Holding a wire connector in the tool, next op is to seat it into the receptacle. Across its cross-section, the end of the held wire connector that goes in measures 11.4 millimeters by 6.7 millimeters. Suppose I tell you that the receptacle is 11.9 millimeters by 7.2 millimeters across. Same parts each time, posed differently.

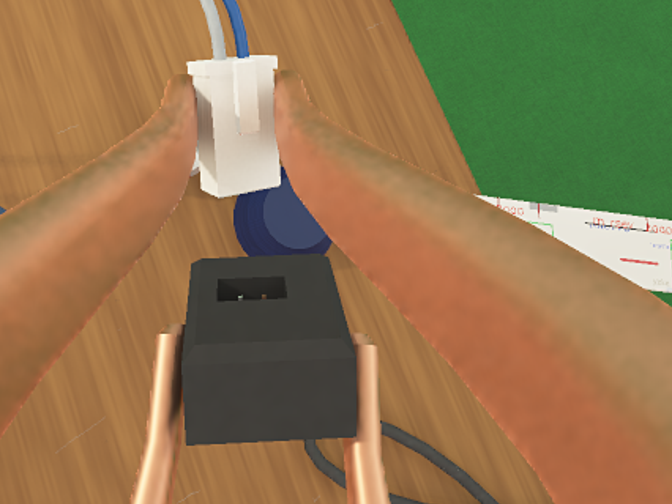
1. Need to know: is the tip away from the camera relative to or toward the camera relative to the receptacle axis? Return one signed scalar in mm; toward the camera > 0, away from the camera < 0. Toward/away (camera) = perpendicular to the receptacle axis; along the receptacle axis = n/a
+1.8

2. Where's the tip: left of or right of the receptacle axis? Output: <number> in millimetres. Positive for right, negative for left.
-1.2
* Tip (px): (241, 188)
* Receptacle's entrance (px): (251, 288)
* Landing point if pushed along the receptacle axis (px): (244, 294)

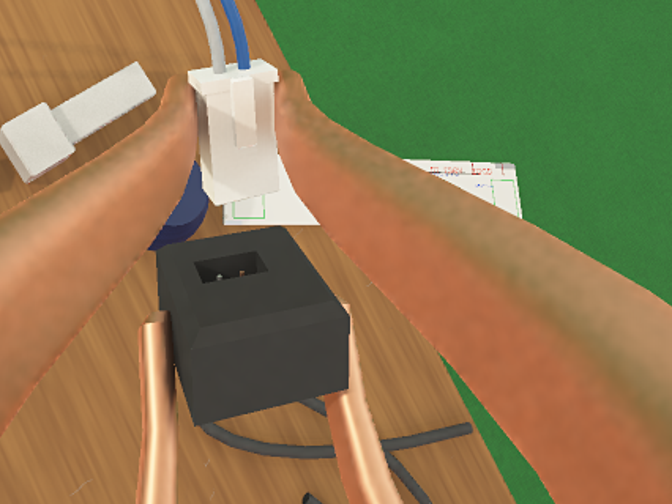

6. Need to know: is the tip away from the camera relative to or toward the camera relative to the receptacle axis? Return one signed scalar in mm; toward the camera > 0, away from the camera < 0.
+2.2

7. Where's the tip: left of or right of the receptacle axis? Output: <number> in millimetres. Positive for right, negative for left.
+2.1
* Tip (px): (241, 191)
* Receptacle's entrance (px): (230, 266)
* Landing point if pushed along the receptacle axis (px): (242, 273)

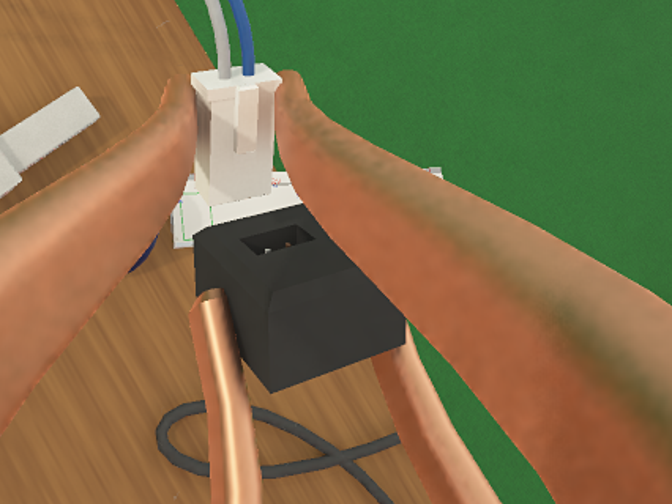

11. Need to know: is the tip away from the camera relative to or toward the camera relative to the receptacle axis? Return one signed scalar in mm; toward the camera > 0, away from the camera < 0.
+4.0

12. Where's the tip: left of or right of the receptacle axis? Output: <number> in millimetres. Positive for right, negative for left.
-7.6
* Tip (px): (232, 191)
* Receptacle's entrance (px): (277, 239)
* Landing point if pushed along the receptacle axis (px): (235, 251)

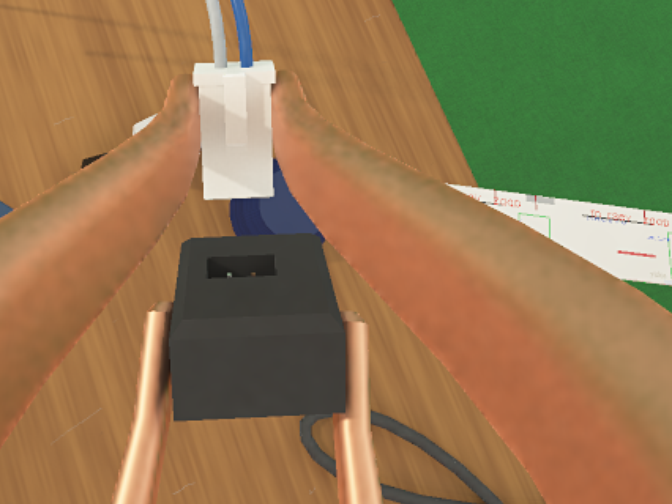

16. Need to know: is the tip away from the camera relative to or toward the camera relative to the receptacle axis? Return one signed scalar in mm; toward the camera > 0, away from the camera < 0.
0.0

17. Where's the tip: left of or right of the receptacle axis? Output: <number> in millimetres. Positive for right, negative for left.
0.0
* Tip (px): (238, 191)
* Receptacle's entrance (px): (241, 266)
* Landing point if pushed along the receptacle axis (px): (241, 266)

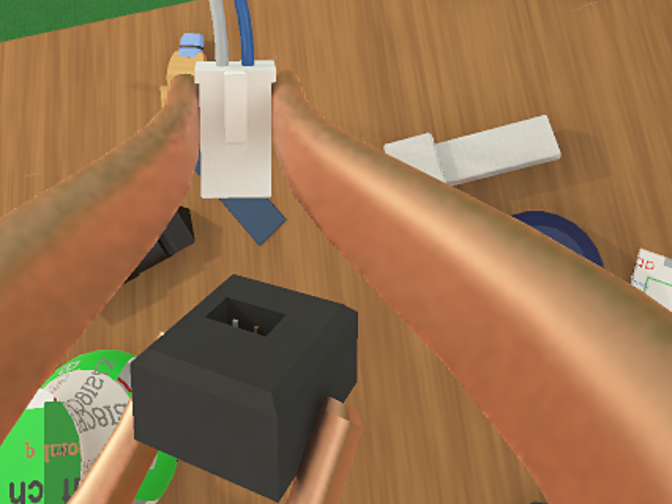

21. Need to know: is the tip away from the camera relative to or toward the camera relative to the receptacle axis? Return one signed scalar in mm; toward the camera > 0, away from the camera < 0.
-2.1

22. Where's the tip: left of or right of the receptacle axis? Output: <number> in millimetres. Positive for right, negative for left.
-1.1
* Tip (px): (236, 190)
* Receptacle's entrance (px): (245, 315)
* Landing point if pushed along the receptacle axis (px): (239, 309)
